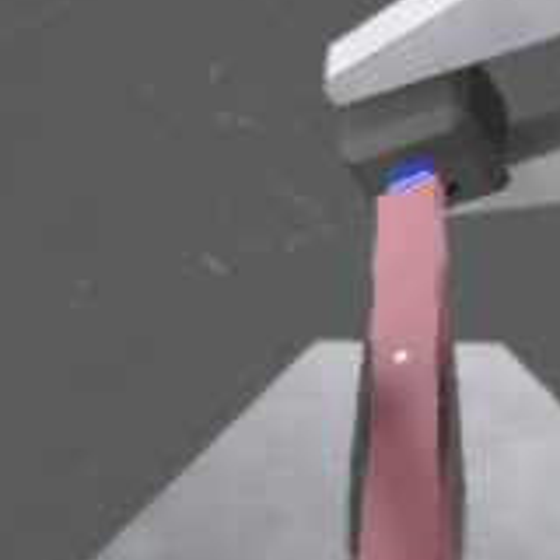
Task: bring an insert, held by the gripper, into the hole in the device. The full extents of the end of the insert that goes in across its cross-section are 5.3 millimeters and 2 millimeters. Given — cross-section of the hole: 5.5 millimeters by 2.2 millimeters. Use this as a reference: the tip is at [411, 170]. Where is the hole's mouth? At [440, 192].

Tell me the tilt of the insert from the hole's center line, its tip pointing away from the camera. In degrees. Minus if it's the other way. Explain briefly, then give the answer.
If it were straight, the insert would be seen about 45° from end-on
It's seen about 31° from end-on
Its rear end leans 45 - 31 = 14° closer to the camera, so its tip points farther from the camera
Final answer: 14
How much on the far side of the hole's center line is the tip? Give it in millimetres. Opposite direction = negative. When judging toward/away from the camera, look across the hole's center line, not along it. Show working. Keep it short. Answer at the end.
Tip at [411, 170], hole at [440, 192]
Gap along the axis ≈ 3.6 mm
Pushed straight in, it lands at [411, 151]
Its miss has a component of 40.5 px closer to the camera
Scale that way ≈ 5.38 px/mm
Offset = 40.5 / 5.38 = 7.5 mm
Final answer: -7.5
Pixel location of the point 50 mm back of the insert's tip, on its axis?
[406, 428]
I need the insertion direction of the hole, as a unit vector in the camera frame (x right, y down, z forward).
[0.01, -0.66, 0.75]
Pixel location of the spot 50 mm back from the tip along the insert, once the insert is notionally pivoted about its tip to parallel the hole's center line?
[400, 510]
